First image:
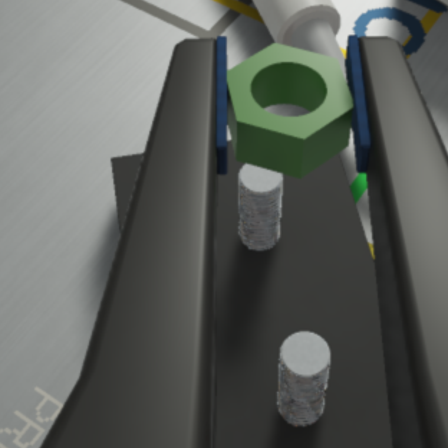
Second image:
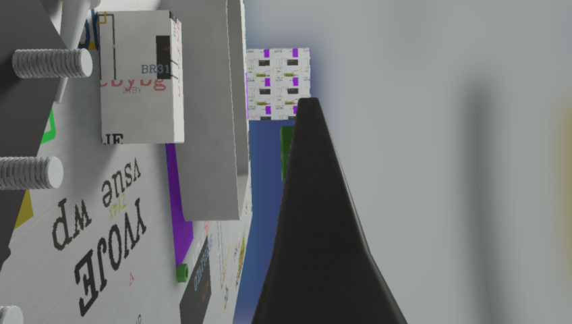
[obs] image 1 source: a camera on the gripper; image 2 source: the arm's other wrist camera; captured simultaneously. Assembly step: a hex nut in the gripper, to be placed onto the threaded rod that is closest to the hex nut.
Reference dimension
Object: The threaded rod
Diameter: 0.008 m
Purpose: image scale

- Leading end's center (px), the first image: (285, 130)
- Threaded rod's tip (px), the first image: (305, 353)
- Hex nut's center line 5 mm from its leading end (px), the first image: (288, 100)
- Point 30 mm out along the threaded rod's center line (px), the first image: (316, 247)
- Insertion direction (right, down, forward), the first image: [0.00, 0.66, 0.75]
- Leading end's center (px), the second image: (281, 155)
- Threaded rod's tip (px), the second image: (55, 172)
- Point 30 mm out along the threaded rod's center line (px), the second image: (181, 170)
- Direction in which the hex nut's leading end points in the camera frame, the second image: [-1.00, 0.04, -0.04]
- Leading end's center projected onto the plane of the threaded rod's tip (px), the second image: (47, 159)
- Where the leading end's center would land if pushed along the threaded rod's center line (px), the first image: (274, 353)
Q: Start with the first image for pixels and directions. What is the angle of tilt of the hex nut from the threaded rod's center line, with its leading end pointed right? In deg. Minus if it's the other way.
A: -1
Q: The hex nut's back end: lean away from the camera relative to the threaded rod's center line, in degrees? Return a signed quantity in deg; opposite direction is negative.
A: +2
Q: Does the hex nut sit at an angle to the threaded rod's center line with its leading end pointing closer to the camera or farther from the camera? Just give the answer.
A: Closer
